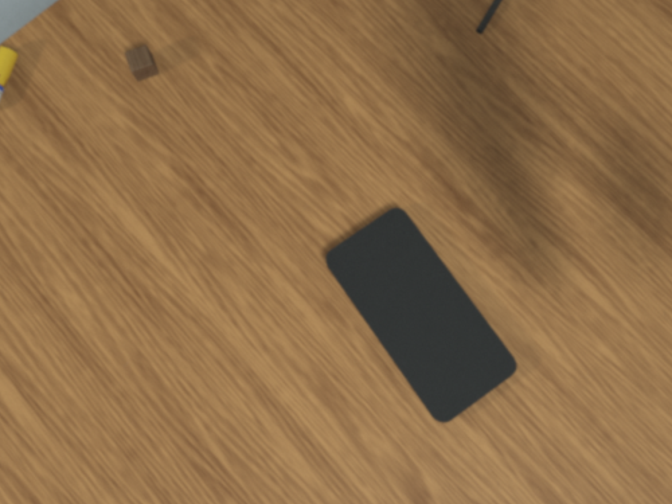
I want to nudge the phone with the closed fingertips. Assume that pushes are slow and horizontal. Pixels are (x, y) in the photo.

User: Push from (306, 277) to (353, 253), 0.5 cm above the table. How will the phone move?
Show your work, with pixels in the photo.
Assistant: In the photo, it goes mostly right.
The center of mass is at (418, 311).
The push's line passes above the center of mass.
Pushing right, above the center of mass, turns it clockwise.
Answer: It slides, and turns clockwise by about 15° (seen from above).
